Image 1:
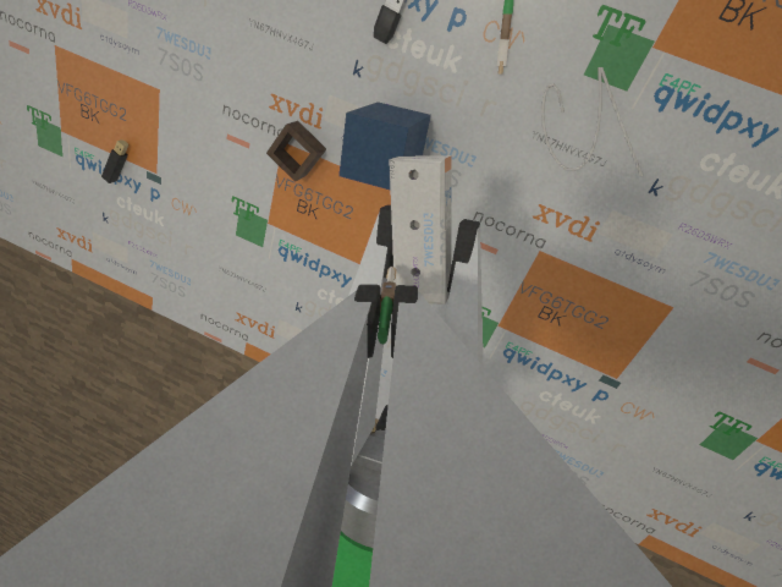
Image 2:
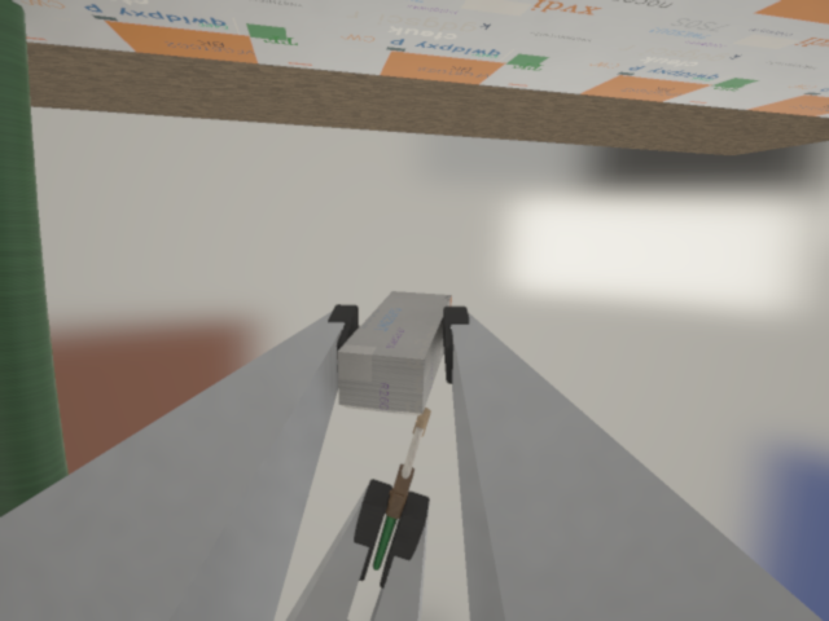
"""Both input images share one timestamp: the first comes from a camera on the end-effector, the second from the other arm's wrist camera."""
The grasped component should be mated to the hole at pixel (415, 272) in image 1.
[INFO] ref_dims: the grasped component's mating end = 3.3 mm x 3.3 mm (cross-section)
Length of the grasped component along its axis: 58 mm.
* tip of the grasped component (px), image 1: [392, 270]
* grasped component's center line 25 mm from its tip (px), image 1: [388, 293]
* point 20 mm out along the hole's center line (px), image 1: [402, 288]
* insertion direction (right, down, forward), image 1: [0.29, -0.33, 0.90]
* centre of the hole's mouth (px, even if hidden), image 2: [396, 390]
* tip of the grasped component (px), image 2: [425, 410]
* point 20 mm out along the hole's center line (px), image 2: [395, 453]
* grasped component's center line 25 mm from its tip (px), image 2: [403, 481]
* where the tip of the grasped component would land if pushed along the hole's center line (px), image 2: [426, 389]
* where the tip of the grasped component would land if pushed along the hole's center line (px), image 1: [396, 266]
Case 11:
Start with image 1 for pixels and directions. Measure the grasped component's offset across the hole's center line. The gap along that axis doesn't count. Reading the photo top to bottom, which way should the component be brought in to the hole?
Toward the bottom
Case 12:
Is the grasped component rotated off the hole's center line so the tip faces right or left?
left
